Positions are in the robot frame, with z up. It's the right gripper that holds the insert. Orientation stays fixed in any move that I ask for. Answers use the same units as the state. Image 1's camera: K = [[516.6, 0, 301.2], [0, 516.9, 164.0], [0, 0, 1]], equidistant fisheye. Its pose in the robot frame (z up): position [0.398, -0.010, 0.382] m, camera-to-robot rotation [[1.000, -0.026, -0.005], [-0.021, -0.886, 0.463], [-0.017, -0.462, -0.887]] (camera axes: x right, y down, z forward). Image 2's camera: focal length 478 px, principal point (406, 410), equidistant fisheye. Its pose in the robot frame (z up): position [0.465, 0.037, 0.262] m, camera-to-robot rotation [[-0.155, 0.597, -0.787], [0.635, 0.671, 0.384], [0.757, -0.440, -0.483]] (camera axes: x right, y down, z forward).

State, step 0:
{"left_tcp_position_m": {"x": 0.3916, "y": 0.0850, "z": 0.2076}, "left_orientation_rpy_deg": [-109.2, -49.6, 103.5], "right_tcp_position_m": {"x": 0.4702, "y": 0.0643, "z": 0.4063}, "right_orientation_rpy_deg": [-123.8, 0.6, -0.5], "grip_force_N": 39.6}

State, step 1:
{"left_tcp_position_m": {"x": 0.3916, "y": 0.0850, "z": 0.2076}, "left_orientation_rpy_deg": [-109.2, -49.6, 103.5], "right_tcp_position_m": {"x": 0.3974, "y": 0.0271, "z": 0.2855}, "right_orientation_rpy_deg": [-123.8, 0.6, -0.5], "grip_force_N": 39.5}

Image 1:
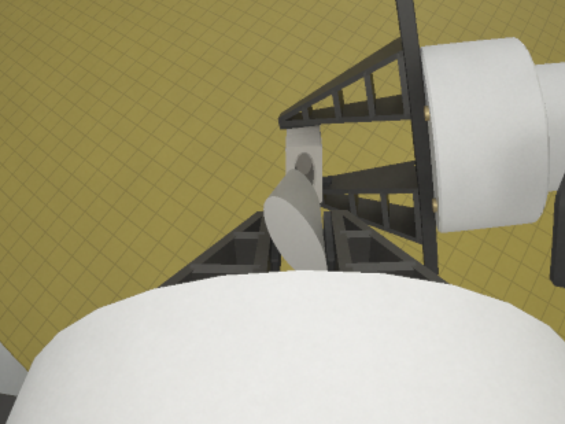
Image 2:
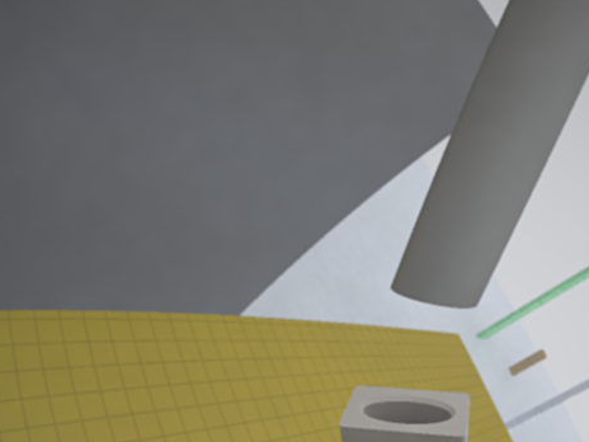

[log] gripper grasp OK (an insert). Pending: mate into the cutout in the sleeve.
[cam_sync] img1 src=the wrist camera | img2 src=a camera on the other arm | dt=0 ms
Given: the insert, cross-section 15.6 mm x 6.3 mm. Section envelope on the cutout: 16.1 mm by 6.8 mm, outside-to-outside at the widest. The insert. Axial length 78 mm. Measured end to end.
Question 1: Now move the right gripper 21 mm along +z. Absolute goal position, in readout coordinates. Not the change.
{"x": 0.3974, "y": 0.0271, "z": 0.3065}

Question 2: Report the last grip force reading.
39.5 N

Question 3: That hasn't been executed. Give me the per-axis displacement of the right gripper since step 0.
{"x": -0.0728, "y": -0.0372, "z": -0.1208}
